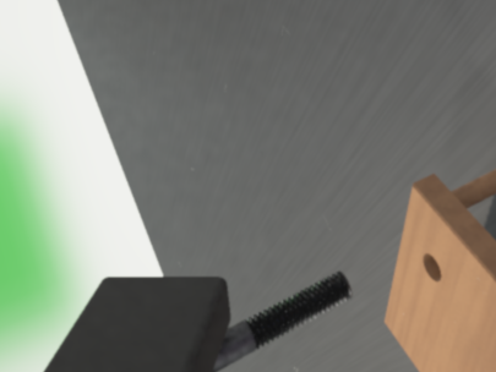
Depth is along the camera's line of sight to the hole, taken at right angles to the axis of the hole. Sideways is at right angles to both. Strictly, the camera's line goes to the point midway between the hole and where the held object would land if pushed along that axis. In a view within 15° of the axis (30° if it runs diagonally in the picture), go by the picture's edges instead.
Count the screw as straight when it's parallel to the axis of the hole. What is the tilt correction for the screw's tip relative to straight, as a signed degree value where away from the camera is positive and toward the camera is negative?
+4.3°
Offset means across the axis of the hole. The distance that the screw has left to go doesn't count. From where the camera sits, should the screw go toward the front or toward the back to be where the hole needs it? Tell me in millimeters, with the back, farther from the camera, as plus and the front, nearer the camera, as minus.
+5 mm
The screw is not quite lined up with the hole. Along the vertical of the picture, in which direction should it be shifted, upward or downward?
Downward
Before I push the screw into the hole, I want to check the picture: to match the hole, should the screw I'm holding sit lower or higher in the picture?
lower
